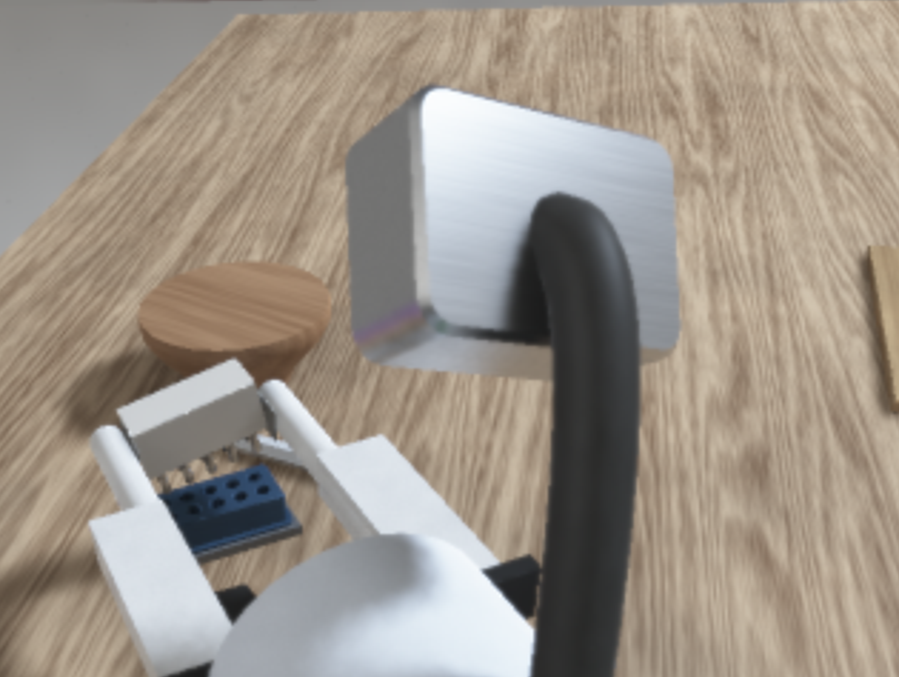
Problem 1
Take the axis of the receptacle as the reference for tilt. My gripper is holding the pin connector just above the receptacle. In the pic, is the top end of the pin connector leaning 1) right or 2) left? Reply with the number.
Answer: 2
